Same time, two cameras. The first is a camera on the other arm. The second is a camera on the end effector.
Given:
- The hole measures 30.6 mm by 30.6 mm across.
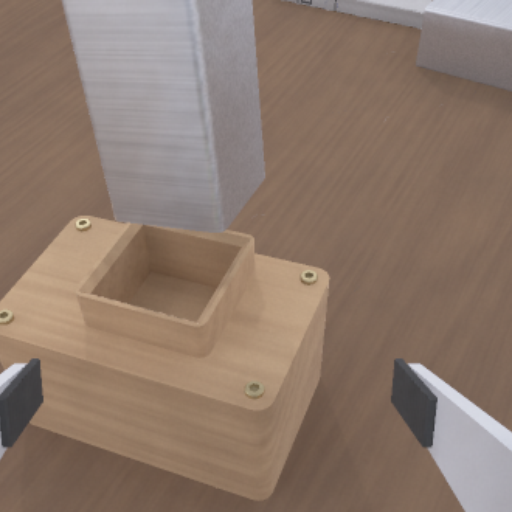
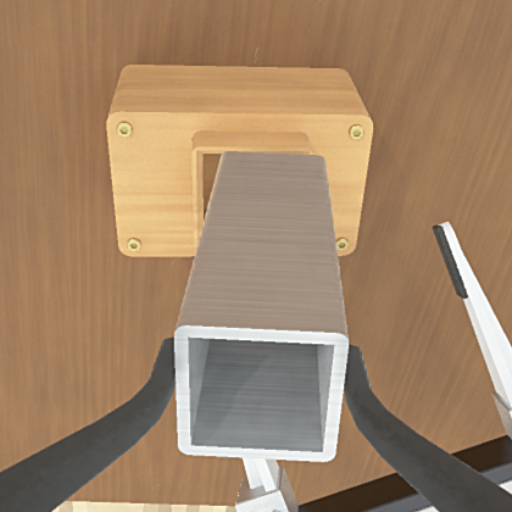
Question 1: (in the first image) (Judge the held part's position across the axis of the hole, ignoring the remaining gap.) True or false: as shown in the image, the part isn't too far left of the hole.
True
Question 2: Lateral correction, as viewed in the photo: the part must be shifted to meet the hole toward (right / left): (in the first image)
Left
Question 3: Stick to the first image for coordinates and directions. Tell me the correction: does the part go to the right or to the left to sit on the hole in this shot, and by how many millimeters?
To the left, 8 millimeters
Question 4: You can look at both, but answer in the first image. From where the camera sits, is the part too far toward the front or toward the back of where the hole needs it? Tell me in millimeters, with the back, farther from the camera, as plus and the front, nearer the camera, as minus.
+5 mm
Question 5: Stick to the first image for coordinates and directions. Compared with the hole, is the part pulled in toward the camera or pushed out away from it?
Pushed out
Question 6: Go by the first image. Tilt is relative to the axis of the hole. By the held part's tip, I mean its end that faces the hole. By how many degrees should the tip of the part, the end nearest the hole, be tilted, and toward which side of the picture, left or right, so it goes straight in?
3° to the left
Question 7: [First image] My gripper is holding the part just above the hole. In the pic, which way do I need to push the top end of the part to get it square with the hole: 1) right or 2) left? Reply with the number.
1
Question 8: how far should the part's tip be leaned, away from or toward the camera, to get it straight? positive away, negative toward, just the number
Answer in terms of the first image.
+8°
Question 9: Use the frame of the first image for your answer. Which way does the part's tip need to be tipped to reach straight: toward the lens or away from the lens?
Away from the lens, by 8°.
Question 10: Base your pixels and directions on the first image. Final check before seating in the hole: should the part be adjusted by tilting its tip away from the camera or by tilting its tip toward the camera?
It should be adjusted by tilting its tip 8° away from the camera.
